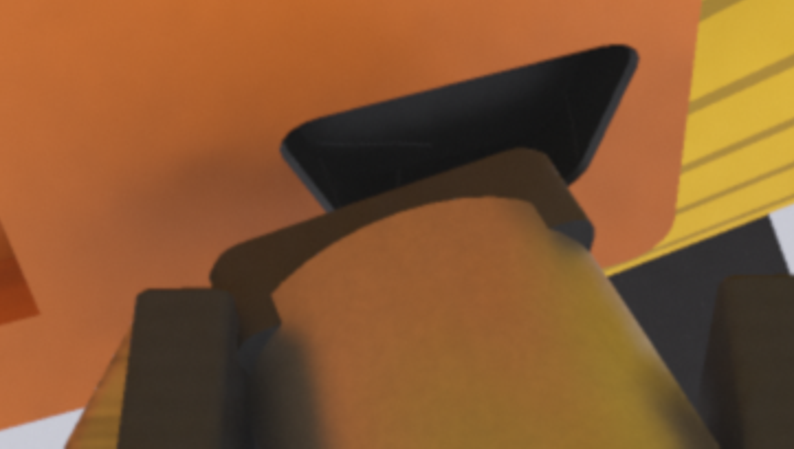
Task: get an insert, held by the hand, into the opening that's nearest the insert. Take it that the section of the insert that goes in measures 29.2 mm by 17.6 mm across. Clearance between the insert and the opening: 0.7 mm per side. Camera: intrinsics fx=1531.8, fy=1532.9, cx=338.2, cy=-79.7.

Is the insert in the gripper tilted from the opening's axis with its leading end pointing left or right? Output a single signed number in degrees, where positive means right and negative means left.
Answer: -7

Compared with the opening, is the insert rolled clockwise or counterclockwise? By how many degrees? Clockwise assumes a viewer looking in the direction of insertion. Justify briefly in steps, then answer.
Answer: Across its leading end, its midline runs from (231, 323) to (538, 215)
Matched to the opening, that would run from (231, 323) to (538, 215)
So it's rolled about 0°
So: 0°

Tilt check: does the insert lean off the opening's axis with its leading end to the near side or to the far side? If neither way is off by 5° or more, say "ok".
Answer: far side

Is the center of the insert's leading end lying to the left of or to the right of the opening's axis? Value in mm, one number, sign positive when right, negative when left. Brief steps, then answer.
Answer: Leading end at (388, 268), opening at (464, 153)
Gap along the axis ≈ 8.7 mm
Pushed straight in, it lands at (362, 185)
Its miss has a component of 107.2 px left
Scale that way ≈ 11.45 px/mm
Offset = 107.2 / 11.45 = 9.4 mm
So: -9.4

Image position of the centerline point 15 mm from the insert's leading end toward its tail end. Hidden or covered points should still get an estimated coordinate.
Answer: (455, 403)

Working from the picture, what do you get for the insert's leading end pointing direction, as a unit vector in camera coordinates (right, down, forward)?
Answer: [-0.31, -0.50, 0.81]
